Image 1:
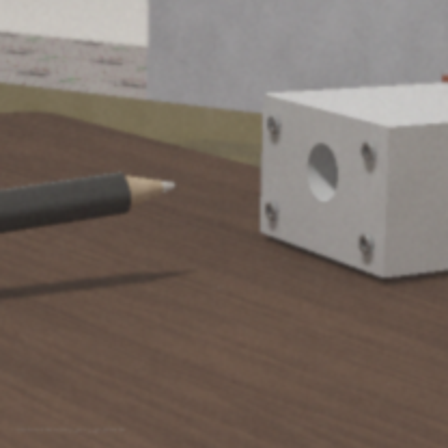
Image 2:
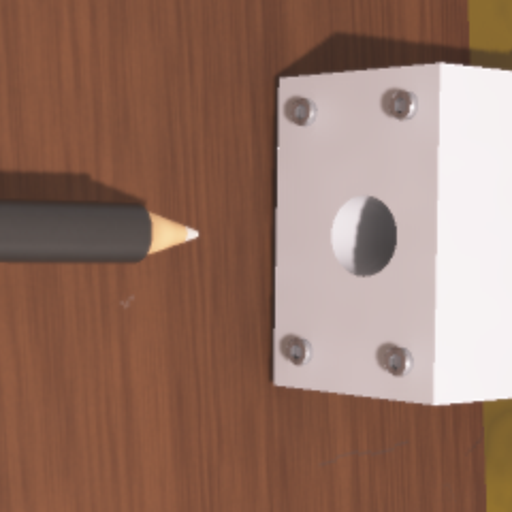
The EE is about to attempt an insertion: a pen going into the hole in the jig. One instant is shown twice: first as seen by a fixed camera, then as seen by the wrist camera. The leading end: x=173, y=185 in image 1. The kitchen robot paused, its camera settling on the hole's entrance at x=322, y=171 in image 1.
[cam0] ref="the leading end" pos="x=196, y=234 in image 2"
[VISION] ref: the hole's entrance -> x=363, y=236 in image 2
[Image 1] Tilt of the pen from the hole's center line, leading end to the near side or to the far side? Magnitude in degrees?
1° to the near side
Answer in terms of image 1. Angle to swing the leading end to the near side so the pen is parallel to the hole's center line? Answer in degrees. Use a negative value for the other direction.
-1
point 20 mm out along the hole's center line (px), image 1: x=233, y=179
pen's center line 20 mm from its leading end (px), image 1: x=75, y=200
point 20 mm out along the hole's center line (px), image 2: x=266, y=235
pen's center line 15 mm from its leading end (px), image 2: x=105, y=232
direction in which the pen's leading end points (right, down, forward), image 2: [0.85, 0.01, 0.53]
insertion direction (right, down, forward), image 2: [0.82, 0.00, 0.58]
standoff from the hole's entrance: 33.0 mm
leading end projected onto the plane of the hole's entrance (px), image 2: x=363, y=235
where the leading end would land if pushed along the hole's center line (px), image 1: x=322, y=172
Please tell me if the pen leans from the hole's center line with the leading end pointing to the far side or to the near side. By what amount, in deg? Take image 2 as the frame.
3° to the near side
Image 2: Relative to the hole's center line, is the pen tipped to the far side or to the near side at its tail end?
far side
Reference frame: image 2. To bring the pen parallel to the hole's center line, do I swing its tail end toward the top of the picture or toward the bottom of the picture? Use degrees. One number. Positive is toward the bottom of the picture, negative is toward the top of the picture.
0
